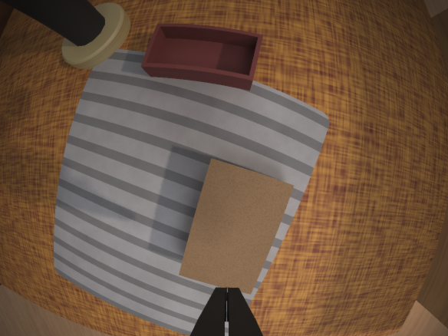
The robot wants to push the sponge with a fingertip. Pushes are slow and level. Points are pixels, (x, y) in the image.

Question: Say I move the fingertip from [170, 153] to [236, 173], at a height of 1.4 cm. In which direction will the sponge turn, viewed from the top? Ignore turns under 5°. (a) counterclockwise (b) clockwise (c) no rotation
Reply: b
